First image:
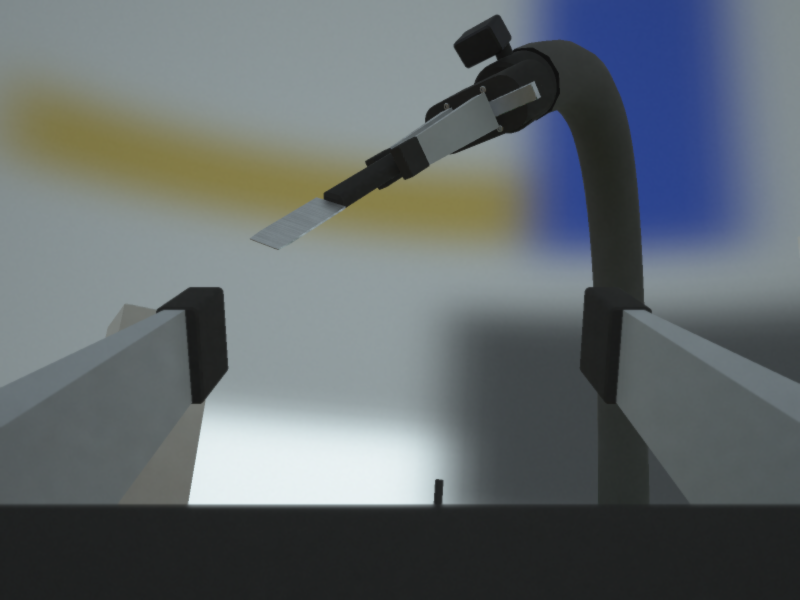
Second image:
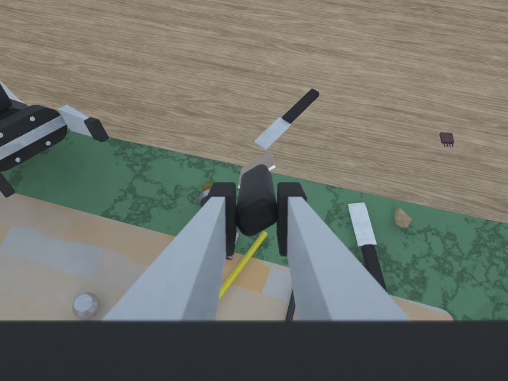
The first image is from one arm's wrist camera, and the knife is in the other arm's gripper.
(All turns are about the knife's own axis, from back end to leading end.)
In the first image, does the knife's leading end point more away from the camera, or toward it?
toward
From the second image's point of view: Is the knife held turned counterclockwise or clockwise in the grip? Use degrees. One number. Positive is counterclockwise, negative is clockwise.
31
